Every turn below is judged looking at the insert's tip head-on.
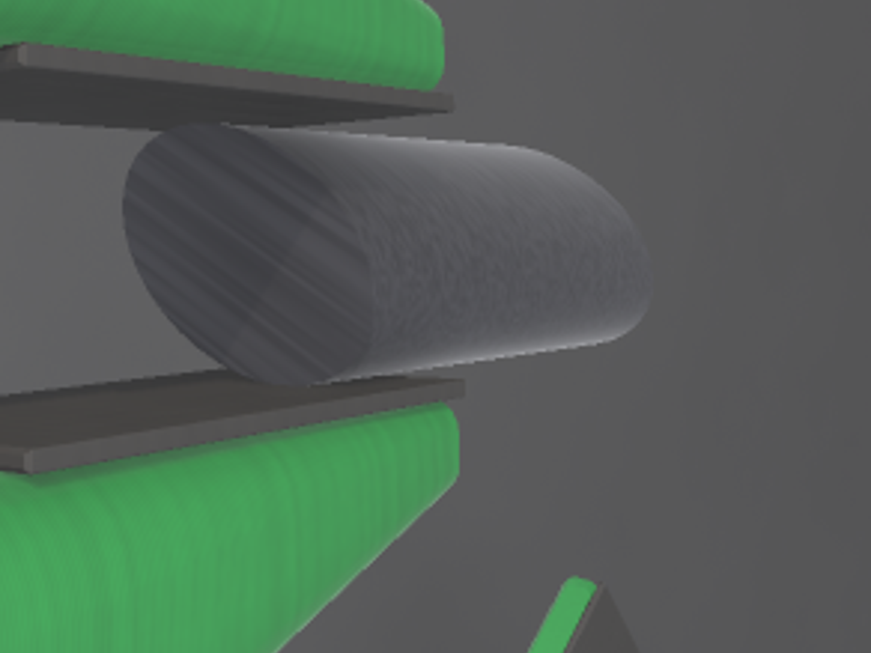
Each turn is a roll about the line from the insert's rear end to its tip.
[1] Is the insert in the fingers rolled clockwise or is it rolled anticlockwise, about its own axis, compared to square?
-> Anticlockwise
